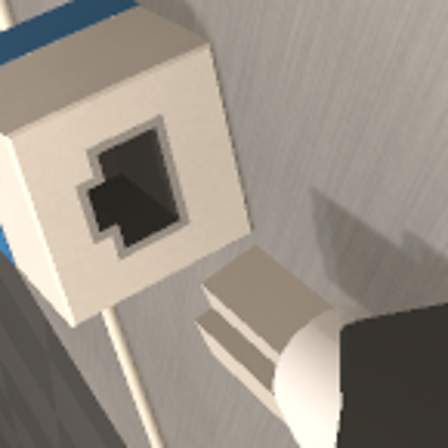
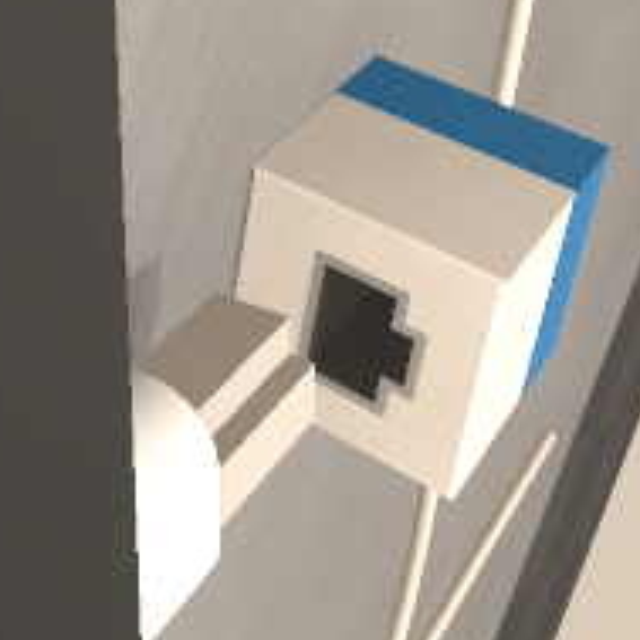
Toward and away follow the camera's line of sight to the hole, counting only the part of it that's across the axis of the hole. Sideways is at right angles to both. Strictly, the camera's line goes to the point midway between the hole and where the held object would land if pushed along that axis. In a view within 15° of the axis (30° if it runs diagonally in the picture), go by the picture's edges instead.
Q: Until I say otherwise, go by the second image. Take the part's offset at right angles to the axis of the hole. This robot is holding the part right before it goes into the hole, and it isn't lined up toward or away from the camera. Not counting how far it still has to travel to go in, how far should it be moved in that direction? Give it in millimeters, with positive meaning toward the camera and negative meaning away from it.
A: -5.9 mm
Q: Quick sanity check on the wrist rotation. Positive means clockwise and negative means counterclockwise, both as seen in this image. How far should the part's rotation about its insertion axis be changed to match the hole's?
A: 10.3°
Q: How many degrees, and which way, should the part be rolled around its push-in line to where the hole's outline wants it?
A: 10.3° clockwise.
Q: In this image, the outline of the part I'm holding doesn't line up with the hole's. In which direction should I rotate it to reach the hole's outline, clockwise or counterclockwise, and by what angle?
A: Clockwise, 10.3°.
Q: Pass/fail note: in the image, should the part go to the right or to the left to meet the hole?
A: To the right
